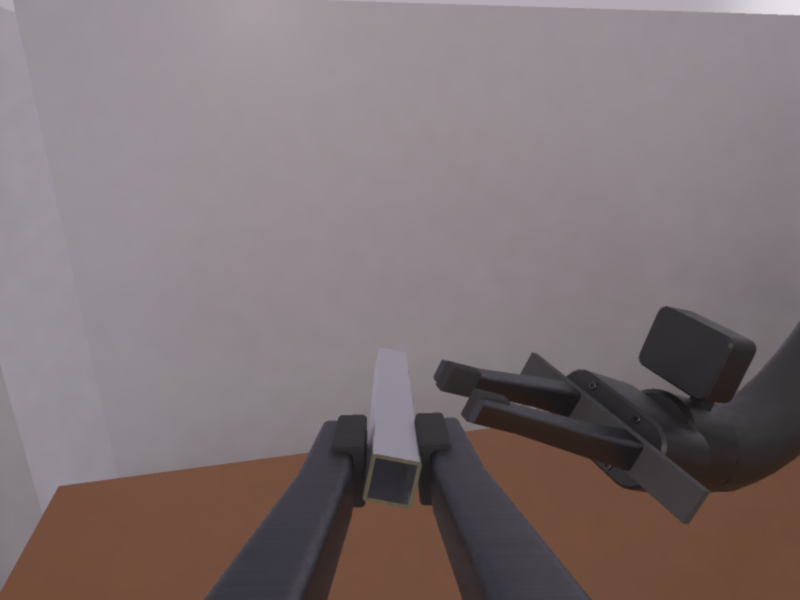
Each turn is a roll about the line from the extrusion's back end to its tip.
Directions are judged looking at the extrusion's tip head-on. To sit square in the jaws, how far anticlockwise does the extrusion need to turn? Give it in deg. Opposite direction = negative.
-13
